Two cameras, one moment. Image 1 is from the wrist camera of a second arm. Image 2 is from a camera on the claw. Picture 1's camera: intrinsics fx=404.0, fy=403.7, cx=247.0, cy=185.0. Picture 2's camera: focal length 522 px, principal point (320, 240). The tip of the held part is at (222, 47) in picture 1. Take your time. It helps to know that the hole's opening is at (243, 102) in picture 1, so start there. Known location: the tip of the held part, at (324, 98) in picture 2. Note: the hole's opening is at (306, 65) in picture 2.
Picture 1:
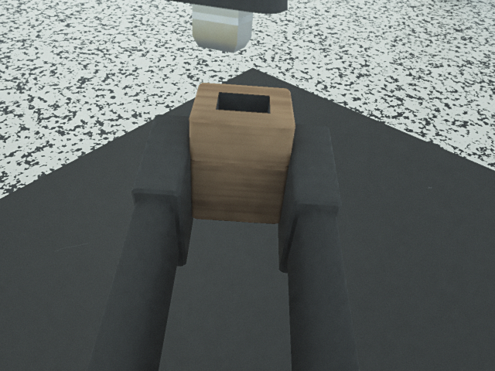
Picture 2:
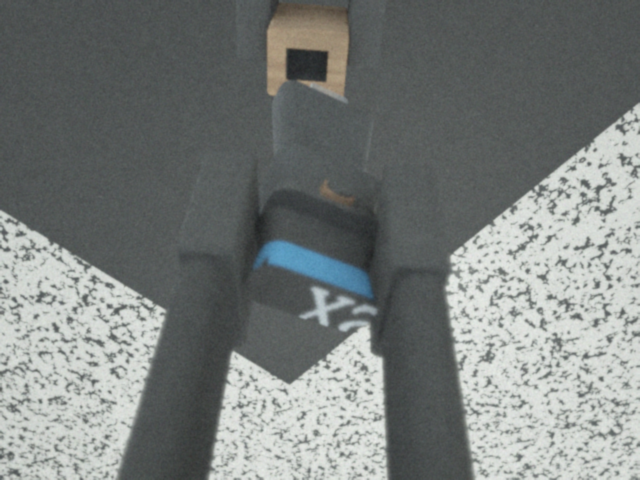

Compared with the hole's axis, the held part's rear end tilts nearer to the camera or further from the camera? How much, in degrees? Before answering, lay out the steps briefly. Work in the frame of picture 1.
If it were straight, the held part would be seen about 71° from end-on
It's seen about 77° from end-on
Its rear end leans 77 - 71 = 6° further from the camera, so its tip points nearer to the camera
So: further, 6°
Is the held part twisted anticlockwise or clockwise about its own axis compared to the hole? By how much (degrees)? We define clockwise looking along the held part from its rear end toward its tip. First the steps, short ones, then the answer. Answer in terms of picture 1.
Across its tip, its midline runs from (205, 44) to (239, 50)
Matched to the hole, that would run from (203, 45) to (240, 48)
So it's rolled about 23° clockwise
So: clockwise, 23°
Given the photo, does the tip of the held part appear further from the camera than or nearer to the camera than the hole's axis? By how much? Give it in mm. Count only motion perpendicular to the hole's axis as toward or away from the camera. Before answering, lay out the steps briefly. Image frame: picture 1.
Picture 1: tip at (222, 47), hole at (243, 102)
Picture 2: tip at (324, 98), hole at (306, 65)
Let g be the gap along the axis, d the offset away from picture 1's camera, and s the offset to the right in picture 1
s ≈ -4.5 mm
In picture 1 it looks 9.7 mm out along the axis: 0.9 g + 0.44 d + 0.01 s = 9.7
In picture 2 it looks 6.5 mm out along the axis: 0.33 g + 0.93 d + 0.14 s = 6.5
Solving: g = 8.6 mm, d = 4.6 mm
So: further, 4.6 mm
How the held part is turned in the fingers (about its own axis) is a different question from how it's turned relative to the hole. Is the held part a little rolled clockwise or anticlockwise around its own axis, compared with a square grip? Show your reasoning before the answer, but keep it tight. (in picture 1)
Across its tip, its midline runs from (205, 44) to (239, 50)
Square in the fingers, that would run from (203, 45) to (240, 48)
So it's rolled about 23° clockwise
So: clockwise
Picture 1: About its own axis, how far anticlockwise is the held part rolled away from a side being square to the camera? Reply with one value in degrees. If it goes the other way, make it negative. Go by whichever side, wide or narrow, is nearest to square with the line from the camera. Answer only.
-26
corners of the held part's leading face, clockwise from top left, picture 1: (198, 46), (211, 41), (244, 47), (233, 53)
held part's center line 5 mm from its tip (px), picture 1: (222, 18)
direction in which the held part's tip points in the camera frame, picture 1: [-0.06, 0.84, 0.53]
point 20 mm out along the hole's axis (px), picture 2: (301, 98)
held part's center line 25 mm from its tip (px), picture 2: (320, 160)
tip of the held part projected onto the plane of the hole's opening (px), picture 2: (325, 85)
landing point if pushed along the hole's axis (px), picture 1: (220, 90)
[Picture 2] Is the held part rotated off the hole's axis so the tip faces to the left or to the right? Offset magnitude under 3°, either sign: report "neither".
neither
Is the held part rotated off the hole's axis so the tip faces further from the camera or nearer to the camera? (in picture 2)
nearer
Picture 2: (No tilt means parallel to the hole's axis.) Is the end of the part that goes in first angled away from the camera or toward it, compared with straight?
toward
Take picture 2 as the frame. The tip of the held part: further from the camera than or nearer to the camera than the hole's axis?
further
